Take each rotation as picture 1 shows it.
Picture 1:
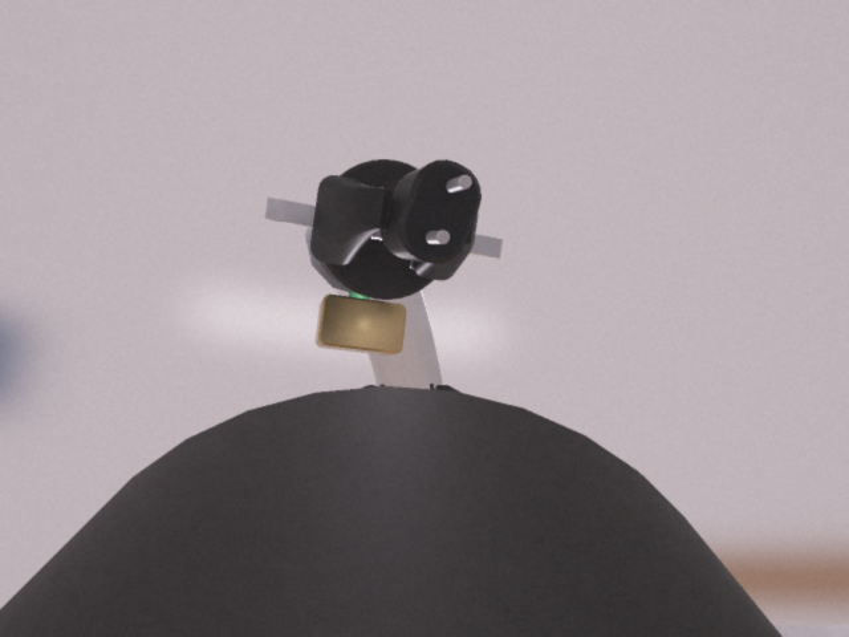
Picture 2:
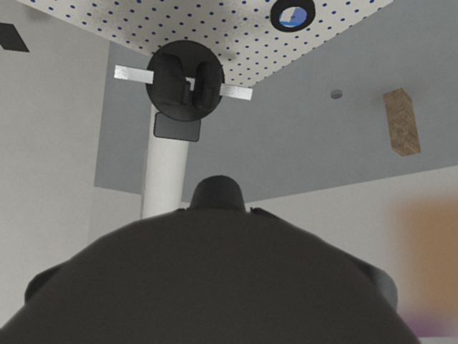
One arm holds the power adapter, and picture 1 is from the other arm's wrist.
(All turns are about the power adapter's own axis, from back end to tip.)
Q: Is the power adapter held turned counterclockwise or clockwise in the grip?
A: Clockwise
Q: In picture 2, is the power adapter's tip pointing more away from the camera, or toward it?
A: Away
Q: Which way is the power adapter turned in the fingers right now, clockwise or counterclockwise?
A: Clockwise
